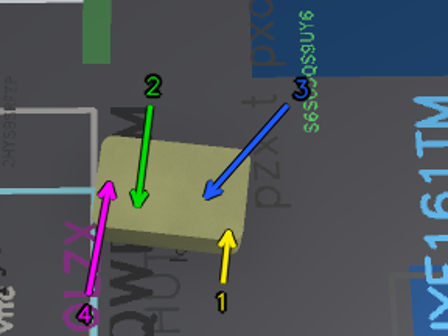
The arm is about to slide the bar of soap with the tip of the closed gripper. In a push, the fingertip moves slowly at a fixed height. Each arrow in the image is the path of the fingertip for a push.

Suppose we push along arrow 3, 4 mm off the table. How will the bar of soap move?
It slides, and turns clockwise by about 20° (seen from above).
